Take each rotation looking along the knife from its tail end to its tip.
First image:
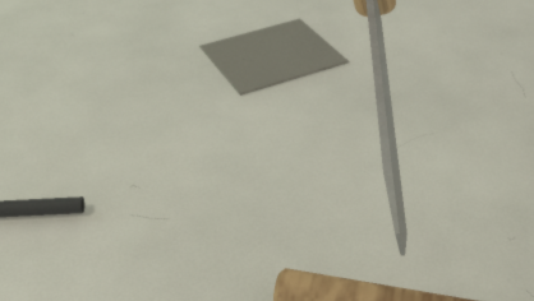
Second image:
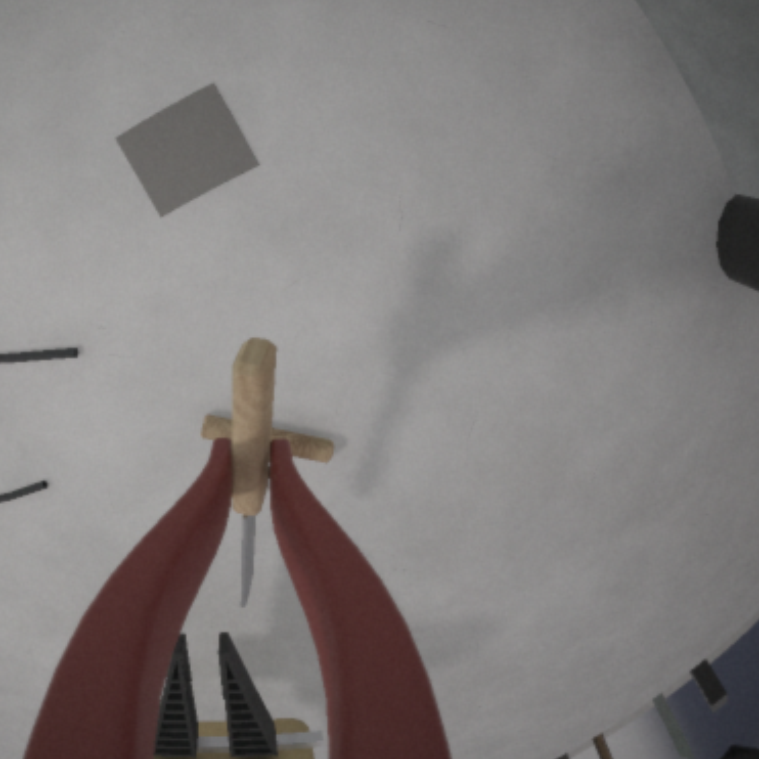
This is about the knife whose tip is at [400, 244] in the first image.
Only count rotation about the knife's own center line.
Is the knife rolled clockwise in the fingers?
Yes
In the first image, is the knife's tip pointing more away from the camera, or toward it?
Toward
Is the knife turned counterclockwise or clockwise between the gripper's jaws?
Clockwise
